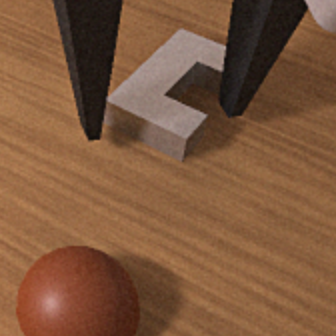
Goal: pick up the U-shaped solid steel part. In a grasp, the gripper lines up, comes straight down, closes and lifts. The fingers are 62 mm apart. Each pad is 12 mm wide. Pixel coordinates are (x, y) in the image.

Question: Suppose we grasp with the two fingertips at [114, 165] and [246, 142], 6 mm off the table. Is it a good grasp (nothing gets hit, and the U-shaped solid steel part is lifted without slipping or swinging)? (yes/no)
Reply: no
